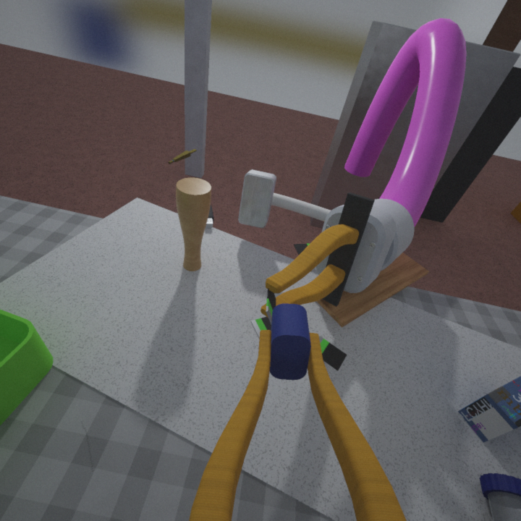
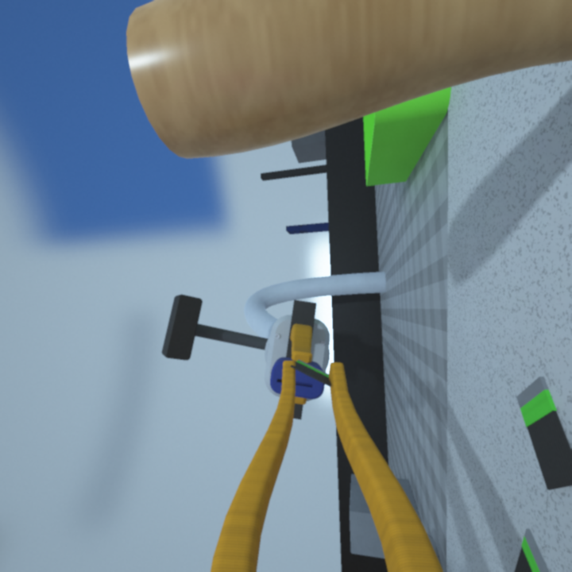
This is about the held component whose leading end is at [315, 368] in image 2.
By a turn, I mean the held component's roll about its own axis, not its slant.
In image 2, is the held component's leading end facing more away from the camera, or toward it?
Away

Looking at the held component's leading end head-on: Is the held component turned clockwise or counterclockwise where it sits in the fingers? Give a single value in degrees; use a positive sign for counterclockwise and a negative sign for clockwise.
+23

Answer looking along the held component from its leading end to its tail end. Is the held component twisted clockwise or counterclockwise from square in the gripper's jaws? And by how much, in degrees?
Counterclockwise, 23 degrees
